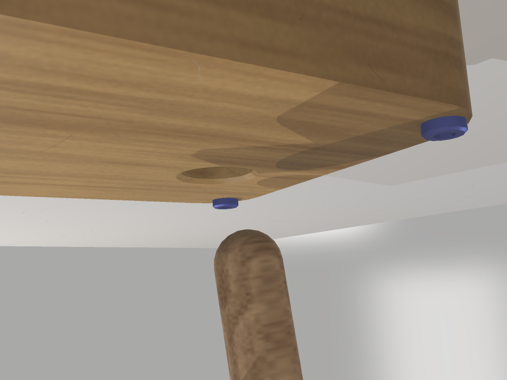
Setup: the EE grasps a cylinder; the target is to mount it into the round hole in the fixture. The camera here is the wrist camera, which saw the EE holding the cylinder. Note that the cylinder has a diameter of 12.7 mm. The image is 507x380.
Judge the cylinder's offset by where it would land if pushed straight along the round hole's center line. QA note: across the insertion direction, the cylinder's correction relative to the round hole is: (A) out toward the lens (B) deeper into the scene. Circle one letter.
A

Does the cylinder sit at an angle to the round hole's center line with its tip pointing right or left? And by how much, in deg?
left, 6.0°

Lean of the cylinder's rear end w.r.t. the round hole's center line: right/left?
right
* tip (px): (243, 230)
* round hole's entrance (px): (217, 176)
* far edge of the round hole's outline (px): (218, 183)
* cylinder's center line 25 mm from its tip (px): (265, 369)
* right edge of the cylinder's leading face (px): (249, 229)
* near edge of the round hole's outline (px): (215, 167)
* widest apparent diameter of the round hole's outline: 72 px
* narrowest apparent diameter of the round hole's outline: 15 px
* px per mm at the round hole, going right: 5.6
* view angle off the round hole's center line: 77.9°
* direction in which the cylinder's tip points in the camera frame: [-0.16, -0.97, 0.16]
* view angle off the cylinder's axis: 84.1°
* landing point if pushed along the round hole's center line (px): (240, 179)
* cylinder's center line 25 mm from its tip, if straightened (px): (250, 371)
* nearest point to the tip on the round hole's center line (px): (219, 229)
